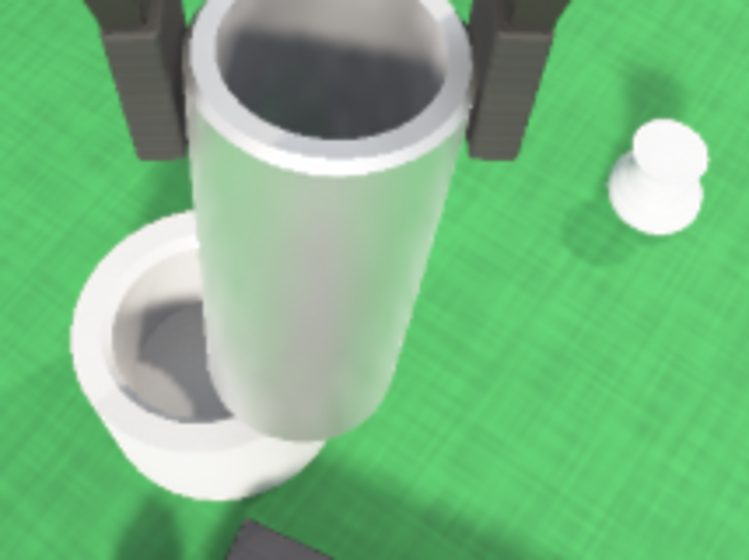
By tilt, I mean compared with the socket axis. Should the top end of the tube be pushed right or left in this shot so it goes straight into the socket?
Left.

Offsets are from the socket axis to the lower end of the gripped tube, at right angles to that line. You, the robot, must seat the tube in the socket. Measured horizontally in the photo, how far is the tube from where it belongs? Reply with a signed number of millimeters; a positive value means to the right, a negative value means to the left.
+18.4 mm

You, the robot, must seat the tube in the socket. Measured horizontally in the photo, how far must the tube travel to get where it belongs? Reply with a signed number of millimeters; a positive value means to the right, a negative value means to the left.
-18.4 mm

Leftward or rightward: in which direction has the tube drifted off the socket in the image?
Rightward

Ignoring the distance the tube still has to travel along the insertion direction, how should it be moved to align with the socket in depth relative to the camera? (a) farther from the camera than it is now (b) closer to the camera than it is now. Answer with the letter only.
a

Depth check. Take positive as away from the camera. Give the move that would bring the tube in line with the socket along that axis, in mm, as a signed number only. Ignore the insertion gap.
+14.2
